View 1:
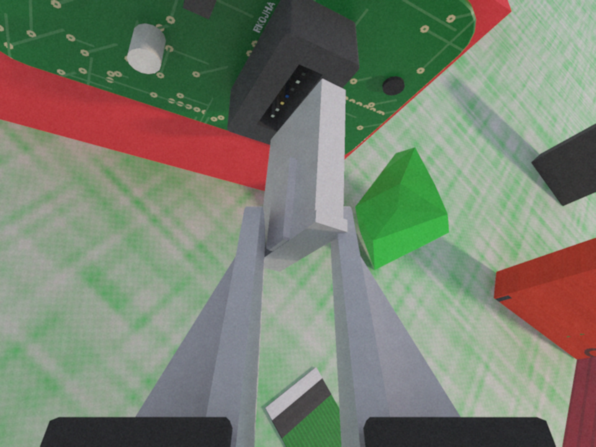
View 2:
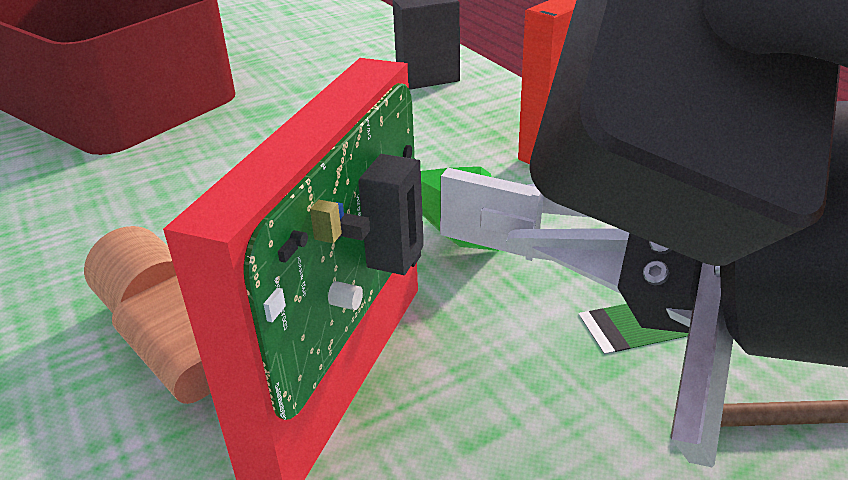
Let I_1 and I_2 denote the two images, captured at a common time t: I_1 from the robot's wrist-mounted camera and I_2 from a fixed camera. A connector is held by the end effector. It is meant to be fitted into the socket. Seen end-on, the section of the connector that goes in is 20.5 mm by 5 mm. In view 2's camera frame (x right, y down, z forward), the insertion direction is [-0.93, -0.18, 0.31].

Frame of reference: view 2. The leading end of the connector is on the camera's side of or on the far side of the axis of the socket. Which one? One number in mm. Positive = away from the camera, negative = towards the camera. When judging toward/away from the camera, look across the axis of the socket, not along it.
-4.9
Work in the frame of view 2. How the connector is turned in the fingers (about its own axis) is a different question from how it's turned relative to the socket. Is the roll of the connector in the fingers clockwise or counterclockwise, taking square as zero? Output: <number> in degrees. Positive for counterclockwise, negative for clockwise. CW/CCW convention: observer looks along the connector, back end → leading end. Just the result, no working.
-29
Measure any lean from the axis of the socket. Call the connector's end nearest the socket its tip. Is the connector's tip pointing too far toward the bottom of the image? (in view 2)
No
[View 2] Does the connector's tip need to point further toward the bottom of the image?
Yes
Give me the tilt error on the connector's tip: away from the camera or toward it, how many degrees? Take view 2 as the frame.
Away from the camera, 2°
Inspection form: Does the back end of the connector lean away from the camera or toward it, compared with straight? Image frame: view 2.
The back end leans 2° toward the camera.
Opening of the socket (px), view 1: x=287, y=101
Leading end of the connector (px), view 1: x=305, y=115
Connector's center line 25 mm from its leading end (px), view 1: x=296, y=229
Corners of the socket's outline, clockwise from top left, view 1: x=298, y=64, x=322, y=74, x=277, y=131, x=256, y=124
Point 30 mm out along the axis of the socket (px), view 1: x=285, y=221
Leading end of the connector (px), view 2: x=443, y=201
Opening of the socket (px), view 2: x=411, y=218
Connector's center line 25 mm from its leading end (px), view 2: x=525, y=221
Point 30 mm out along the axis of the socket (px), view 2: x=507, y=236
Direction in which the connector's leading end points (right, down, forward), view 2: [-0.91, -0.24, 0.34]
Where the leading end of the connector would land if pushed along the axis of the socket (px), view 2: x=410, y=195
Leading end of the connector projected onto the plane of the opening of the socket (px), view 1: x=304, y=77
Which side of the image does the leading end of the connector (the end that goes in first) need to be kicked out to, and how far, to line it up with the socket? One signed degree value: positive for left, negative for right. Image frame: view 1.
4°
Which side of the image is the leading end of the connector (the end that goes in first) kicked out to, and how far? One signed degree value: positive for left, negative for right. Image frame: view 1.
-4°
